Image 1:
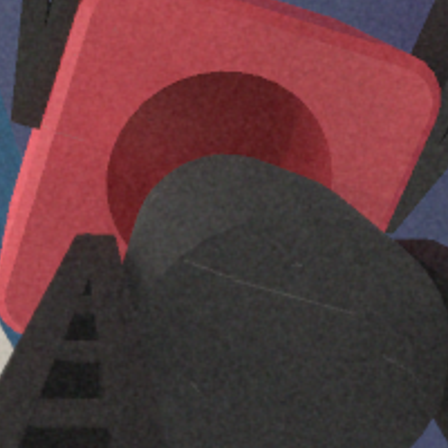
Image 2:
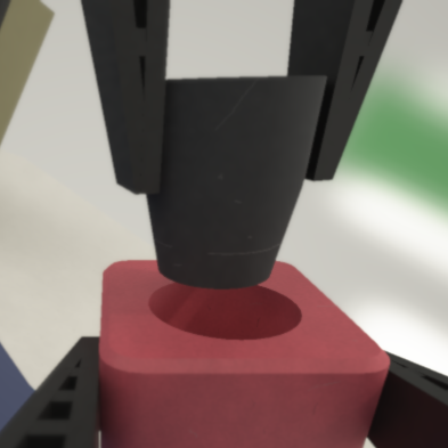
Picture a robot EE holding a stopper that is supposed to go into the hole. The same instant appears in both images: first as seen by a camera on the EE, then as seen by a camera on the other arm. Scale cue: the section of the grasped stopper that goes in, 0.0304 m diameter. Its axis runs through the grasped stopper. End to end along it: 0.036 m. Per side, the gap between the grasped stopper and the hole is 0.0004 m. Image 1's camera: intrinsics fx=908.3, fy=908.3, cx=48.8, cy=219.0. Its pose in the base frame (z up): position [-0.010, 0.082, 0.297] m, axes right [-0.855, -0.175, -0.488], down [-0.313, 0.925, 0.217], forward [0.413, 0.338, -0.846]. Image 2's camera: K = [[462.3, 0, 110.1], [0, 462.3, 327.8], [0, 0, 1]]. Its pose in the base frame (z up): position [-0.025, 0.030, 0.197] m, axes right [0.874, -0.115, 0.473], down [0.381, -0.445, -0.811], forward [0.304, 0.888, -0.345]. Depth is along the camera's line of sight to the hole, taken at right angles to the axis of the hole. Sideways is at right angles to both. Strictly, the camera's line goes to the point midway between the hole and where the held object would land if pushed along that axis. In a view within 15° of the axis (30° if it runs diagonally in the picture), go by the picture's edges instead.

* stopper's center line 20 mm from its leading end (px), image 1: (251, 301)
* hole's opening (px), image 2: (222, 305)
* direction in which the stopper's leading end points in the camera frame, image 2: [0.02, 0.89, 0.45]
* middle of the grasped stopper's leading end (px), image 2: (213, 268)
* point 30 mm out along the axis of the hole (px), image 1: (261, 266)
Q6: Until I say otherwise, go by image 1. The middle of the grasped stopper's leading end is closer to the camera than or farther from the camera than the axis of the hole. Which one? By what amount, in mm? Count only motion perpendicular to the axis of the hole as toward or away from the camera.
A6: 5.2 mm farther
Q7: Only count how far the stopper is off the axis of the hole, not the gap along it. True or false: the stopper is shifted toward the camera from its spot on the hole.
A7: False
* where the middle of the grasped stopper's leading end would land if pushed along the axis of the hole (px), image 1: (214, 223)
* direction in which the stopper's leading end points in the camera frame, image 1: [0.00, -0.34, 0.94]
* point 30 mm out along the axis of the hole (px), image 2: (240, 152)
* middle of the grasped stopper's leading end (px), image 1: (220, 238)
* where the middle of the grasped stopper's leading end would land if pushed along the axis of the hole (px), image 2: (210, 294)
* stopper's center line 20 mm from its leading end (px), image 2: (221, 171)
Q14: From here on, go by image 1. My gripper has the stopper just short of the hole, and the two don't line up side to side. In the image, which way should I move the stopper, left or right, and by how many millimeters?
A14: Right, 2.9 mm
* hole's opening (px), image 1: (218, 182)
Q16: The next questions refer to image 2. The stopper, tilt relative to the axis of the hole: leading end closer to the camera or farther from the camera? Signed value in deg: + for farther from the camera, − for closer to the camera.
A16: 1
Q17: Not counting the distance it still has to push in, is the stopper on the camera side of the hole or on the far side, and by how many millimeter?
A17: On the far side, 5.2 mm.
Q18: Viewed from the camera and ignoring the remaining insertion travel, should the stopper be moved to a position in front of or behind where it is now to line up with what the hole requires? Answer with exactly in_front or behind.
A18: in_front
